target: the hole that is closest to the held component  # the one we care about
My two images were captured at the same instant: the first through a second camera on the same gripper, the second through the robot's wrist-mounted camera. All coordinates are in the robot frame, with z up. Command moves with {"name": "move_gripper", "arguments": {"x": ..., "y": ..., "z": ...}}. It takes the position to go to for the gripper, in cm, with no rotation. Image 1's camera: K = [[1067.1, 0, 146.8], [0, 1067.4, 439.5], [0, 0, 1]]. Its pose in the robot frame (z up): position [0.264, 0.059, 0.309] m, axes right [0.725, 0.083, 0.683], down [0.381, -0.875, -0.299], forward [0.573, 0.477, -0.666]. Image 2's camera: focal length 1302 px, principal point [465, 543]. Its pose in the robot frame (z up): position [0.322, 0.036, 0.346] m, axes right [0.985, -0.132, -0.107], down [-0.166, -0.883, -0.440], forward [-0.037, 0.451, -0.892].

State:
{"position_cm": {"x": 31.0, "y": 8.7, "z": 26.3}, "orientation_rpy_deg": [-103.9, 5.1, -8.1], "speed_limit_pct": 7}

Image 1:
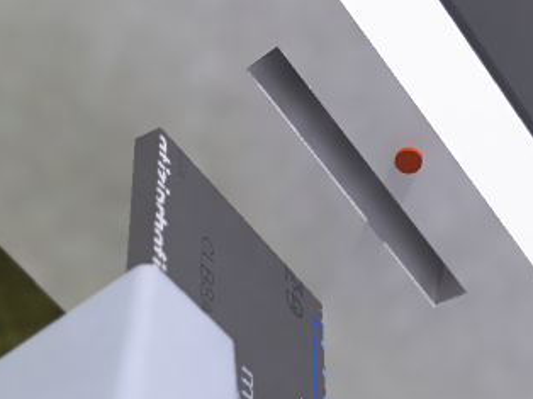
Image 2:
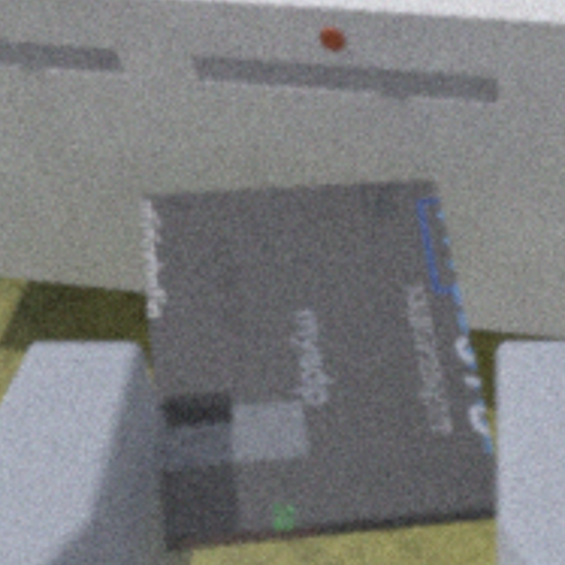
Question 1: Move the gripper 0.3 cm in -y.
{"name": "move_gripper", "arguments": {"x": 31.0, "y": 8.4, "z": 26.3}}
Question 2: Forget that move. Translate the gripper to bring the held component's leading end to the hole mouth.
{"name": "move_gripper", "arguments": {"x": 31.6, "y": 9.1, "z": 27.0}}
